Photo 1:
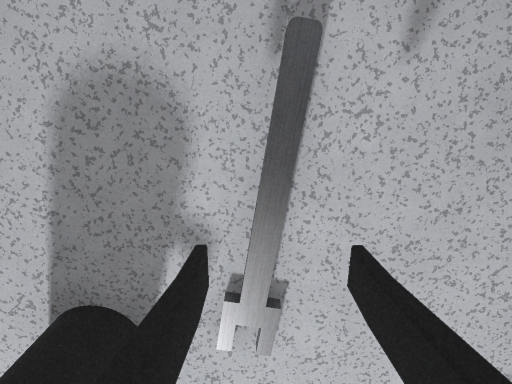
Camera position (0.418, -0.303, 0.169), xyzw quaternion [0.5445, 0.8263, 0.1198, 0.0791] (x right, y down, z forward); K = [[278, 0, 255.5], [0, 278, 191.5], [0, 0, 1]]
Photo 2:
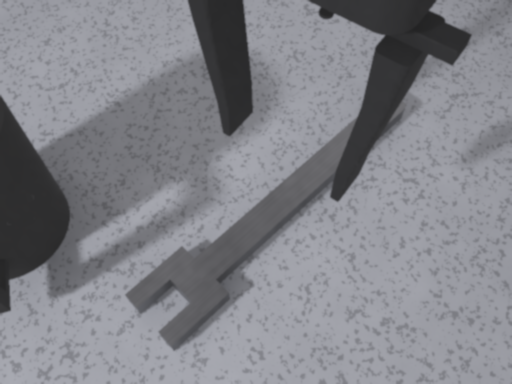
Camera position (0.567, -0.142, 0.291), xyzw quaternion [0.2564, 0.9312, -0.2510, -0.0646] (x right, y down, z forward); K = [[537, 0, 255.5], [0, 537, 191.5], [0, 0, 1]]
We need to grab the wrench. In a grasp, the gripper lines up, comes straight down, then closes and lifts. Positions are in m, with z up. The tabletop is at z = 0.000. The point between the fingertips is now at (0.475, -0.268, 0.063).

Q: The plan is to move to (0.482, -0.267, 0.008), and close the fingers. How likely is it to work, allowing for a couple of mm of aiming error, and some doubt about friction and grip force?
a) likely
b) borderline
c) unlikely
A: b

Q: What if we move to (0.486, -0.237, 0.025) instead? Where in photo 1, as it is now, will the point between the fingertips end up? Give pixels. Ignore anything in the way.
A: (313, 266)

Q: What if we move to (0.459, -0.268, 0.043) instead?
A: (288, 220)

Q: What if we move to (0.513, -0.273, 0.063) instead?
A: (233, 329)

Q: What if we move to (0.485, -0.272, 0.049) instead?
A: (259, 266)

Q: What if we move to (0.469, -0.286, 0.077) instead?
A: (243, 259)

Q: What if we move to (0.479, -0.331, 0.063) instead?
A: (135, 222)

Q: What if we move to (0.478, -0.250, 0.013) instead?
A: (296, 236)
